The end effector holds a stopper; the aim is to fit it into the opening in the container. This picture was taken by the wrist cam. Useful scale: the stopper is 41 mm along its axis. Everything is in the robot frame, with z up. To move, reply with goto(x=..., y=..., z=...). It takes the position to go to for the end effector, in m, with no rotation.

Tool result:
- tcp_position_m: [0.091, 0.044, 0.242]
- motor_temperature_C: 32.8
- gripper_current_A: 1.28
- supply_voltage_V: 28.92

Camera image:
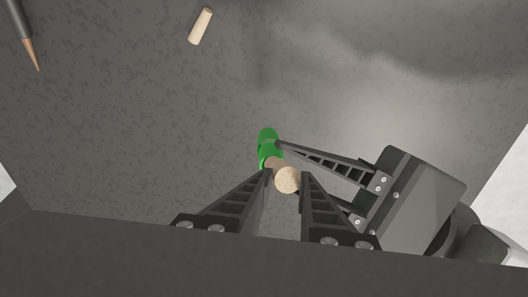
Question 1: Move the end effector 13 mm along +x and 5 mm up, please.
goto(x=0.104, y=0.044, z=0.247)
